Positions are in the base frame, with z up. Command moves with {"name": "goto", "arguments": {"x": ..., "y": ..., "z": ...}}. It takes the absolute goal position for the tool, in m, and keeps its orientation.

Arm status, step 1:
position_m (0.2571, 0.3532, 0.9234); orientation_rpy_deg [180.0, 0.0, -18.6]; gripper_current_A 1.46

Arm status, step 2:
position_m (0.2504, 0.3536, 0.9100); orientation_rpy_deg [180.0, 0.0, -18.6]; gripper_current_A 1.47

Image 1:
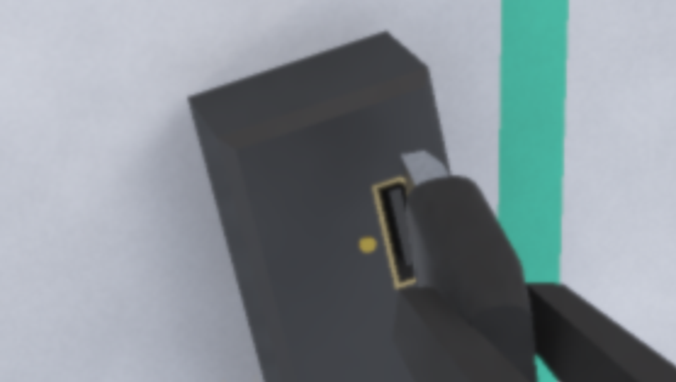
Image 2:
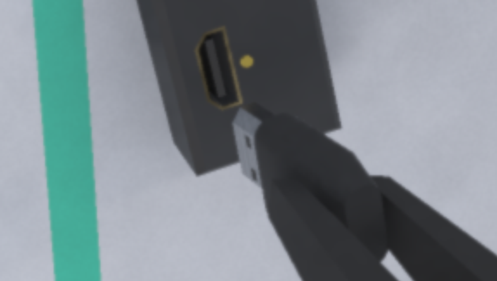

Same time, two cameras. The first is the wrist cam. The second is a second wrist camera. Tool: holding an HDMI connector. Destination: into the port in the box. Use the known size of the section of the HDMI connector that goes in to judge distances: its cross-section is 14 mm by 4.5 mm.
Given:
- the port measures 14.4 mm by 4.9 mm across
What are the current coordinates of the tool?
(0.2504, 0.3536, 0.9100)
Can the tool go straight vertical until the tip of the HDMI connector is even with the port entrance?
{"name": "goto", "arguments": {"x": 0.2504, "y": 0.3536, "z": 0.9008}}
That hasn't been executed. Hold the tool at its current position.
{"name": "goto", "arguments": {"x": 0.2504, "y": 0.3536, "z": 0.9100}}
